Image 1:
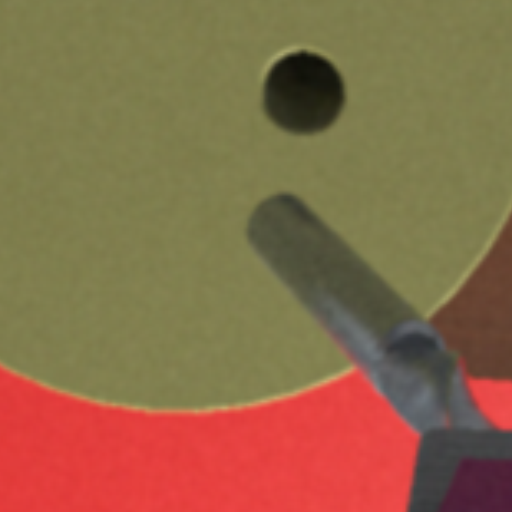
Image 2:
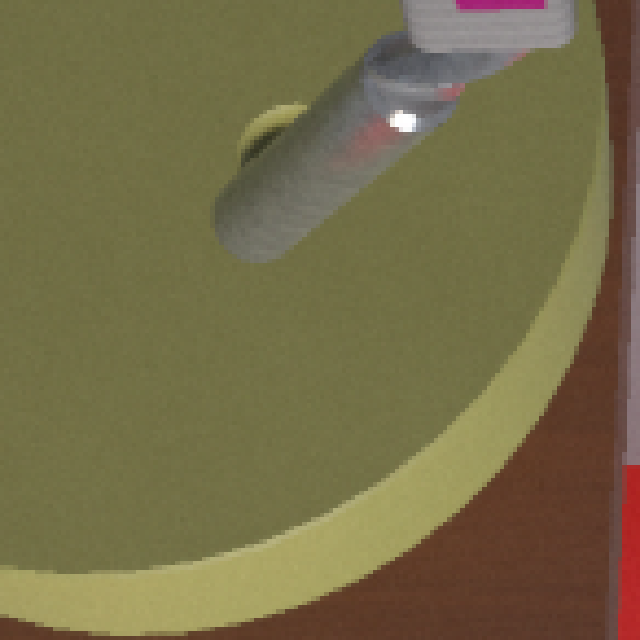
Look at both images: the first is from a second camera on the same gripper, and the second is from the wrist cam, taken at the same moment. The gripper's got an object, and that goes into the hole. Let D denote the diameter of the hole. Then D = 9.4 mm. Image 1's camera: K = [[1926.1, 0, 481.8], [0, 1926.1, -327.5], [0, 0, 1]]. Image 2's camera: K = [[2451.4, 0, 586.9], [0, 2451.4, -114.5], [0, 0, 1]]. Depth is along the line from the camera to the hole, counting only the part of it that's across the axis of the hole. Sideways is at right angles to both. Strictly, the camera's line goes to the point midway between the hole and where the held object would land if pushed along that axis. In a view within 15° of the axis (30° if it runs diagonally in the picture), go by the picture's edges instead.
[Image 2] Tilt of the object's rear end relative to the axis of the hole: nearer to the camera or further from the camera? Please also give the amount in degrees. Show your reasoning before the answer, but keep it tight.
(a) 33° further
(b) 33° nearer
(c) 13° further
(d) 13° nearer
Leading end at (252, 221)
30 mm back along its center line: (378, 109)
If it were straight, that would be at (188, 73)
The difference has a component of 85.4 px nearer to the camera
At about 12.25 px/mm, that's 85.4 / 12.25 = 7.0 mm
Its rear end leans asin(7.0 / 30) = 13° that way, so its leading end points further from the camera
Answer: d

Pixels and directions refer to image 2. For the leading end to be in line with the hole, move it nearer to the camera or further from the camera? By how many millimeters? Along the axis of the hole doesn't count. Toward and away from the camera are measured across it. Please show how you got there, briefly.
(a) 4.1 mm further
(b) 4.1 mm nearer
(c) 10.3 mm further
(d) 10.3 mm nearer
Image 2: leading end at (252, 221), hole at (291, 155)
Image 1: leading end at (277, 225), hole at (302, 91)
Let g be the gap along the axis, d the offset away from image 2's camera, and s the offset to the right in image 2
s ≈ -5.2 mm
In image 2 it looks -4.0 mm out along the axis: 0.41 g + 0.91 d + 0.03 s = -4.0
In image 1 it looks 13.6 mm out along the axis: 0.26 g - 0.6 d - 0.76 s = 13.6
Solving: g = 13.4 mm, d = -10.3 mm
Answer: c

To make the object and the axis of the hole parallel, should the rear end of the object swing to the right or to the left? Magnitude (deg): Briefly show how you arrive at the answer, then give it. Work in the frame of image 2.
Leading end at (252, 221)
30 mm back along its center line: (378, 109)
If it were straight, that would be at (188, 73)
The difference has a component of 162.6 px to the right
At about 13.72 px/mm, that's 162.6 / 13.72 = 11.9 mm
Its rear end leans asin(11.9 / 30) = 23° that way, so its leading end points to the left
Answer: left, 23°
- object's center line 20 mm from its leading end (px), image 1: (342, 293)
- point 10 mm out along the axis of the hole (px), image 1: (290, 112)
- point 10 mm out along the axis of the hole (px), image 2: (275, 111)
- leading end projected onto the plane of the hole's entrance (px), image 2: (276, 275)
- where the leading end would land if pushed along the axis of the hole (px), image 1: (294, 190)
